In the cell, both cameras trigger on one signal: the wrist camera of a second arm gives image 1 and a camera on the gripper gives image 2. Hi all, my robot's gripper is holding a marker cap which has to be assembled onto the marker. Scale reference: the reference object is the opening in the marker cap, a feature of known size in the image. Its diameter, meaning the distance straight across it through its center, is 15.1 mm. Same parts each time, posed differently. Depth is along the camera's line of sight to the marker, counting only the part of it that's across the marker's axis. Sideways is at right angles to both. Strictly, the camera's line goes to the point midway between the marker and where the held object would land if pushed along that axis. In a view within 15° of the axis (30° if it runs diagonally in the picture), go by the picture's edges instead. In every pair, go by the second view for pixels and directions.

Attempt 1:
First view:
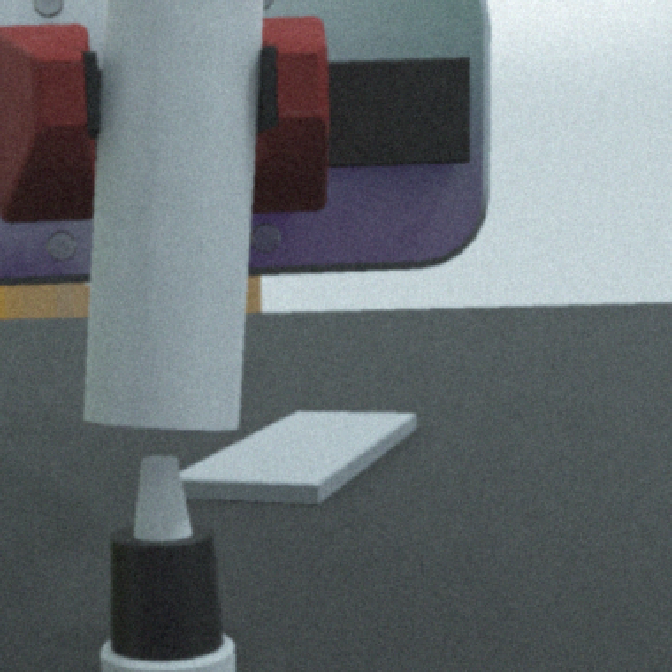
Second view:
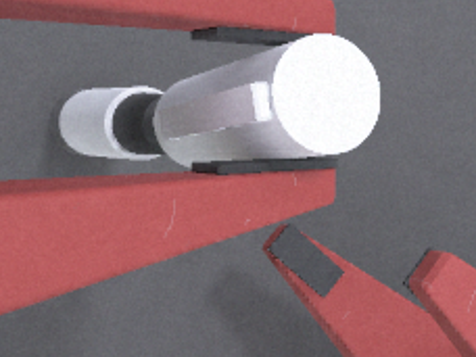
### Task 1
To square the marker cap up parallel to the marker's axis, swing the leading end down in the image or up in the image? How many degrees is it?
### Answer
Up, 6°
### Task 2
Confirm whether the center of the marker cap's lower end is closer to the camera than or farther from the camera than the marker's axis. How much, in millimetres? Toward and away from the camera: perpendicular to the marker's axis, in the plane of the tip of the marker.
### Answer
Closer, 0.3 mm
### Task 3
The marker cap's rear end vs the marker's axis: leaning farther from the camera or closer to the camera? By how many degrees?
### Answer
Closer, 5°
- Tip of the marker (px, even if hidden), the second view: (193, 124)
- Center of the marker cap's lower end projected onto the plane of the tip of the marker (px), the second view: (191, 123)

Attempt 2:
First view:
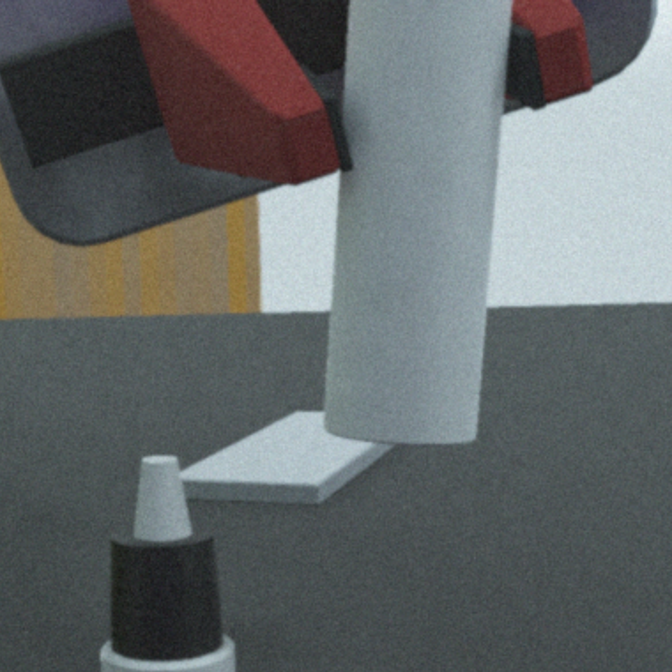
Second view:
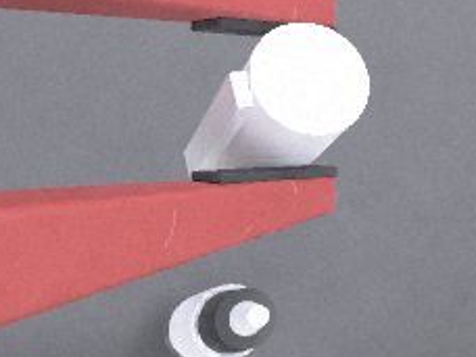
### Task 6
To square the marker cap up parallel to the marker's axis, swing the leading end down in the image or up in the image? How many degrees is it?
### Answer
Up, 5°
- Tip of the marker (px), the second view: (258, 316)
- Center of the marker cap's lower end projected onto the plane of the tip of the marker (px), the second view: (234, 172)

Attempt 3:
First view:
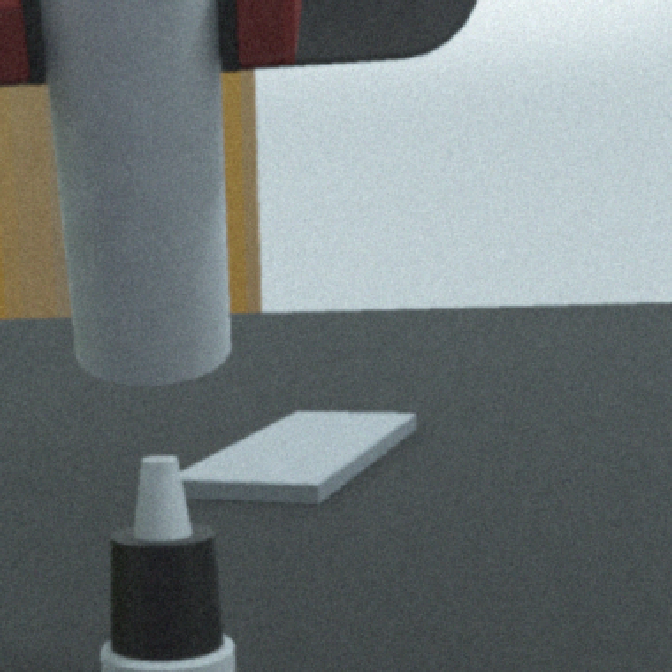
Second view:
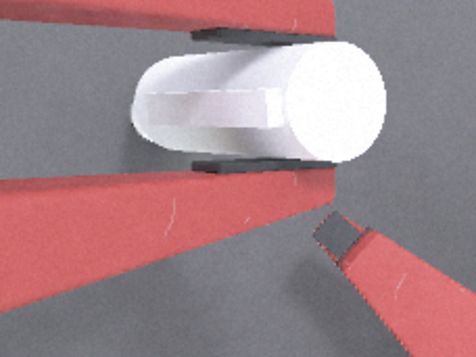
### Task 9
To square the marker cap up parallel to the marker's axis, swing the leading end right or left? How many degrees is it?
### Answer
Right, 21°
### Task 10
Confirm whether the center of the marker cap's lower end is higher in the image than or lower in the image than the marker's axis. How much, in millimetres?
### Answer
Lower, 0.2 mm
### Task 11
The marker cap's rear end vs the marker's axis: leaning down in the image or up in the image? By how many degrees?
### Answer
Down, 1°
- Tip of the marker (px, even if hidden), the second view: (184, 105)
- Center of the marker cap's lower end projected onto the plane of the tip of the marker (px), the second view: (175, 106)

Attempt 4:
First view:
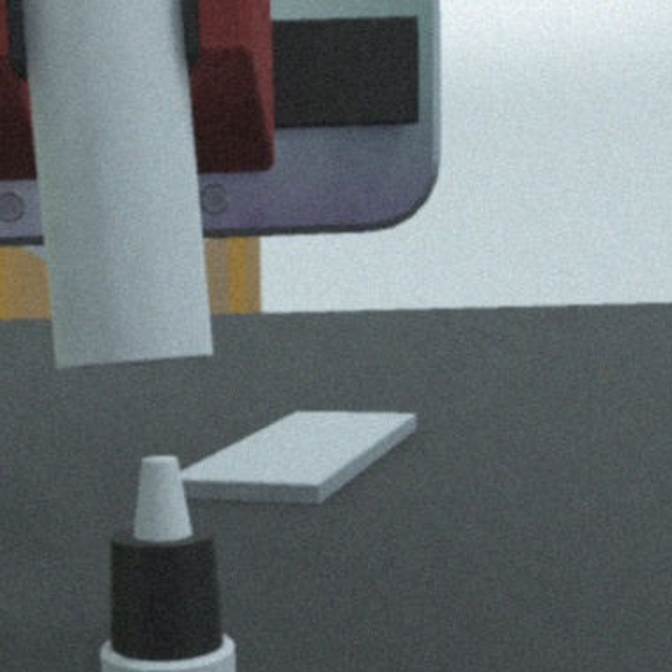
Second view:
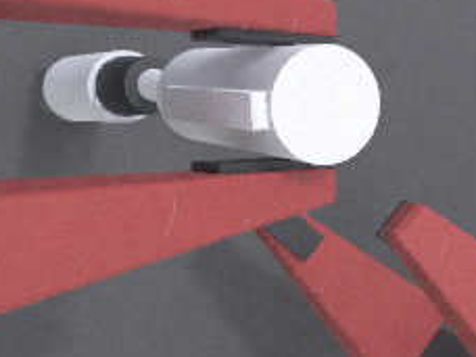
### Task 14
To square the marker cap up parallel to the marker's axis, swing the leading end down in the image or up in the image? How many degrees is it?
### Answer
Down, 2°
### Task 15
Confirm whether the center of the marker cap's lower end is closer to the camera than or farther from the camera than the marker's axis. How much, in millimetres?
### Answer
Farther, 0.3 mm
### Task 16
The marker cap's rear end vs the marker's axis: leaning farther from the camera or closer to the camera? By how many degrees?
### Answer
Closer, 7°
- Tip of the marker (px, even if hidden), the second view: (174, 84)
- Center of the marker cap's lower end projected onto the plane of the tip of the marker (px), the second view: (176, 95)

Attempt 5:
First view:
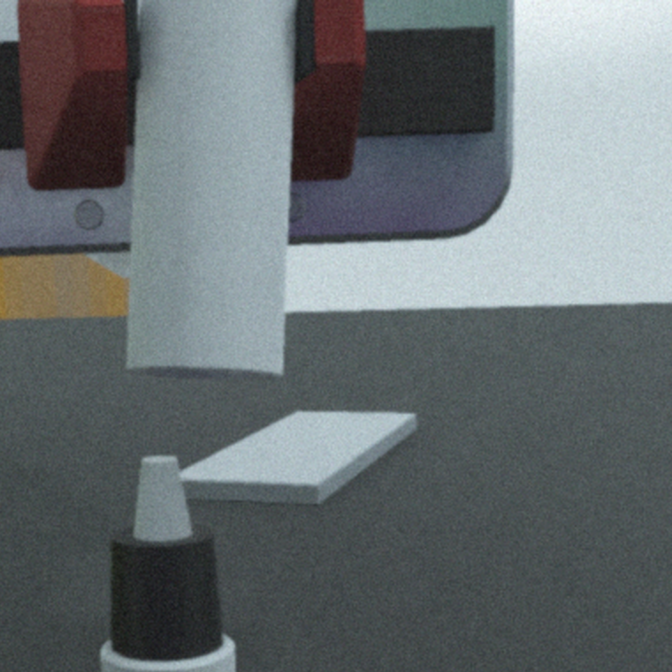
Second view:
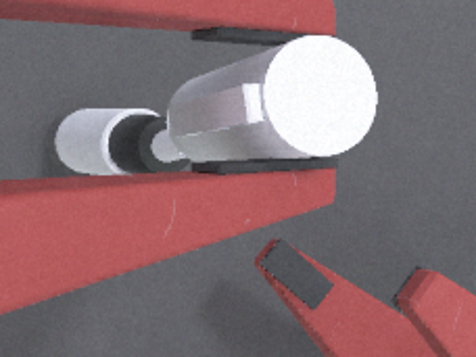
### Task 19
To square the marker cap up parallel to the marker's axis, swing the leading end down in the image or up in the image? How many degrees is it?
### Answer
Up, 4°
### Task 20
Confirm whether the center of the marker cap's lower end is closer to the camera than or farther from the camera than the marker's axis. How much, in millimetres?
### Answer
Farther, 0.1 mm
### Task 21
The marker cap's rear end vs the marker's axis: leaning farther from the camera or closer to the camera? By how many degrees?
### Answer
Closer, 10°
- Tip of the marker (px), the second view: (188, 147)
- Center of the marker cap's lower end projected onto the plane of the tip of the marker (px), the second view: (190, 120)

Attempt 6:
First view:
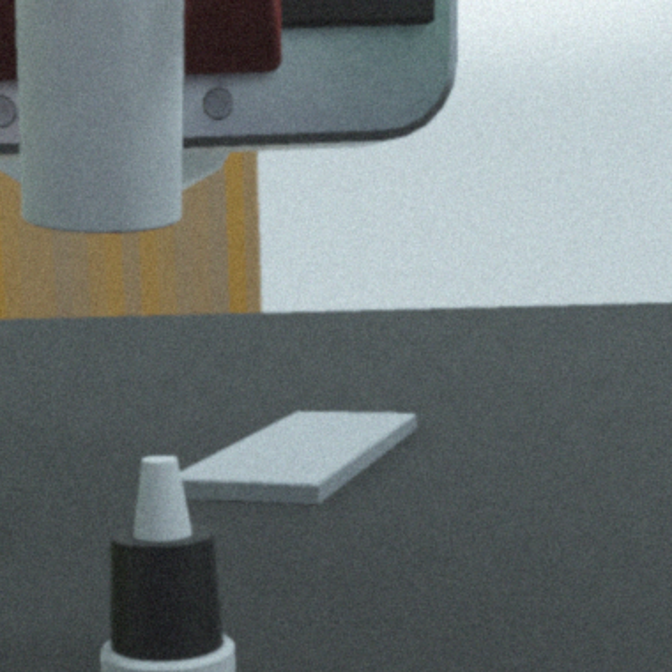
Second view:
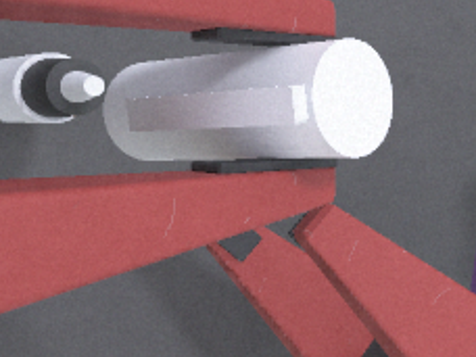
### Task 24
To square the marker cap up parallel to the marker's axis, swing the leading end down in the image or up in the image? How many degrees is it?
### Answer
Up, 2°
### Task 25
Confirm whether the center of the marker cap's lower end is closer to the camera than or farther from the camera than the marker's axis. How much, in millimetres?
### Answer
Closer, 1.4 mm
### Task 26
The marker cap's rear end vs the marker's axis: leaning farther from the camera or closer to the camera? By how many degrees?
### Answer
Farther, 11°
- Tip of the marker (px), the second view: (94, 86)
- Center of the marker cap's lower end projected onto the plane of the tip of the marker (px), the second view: (88, 111)
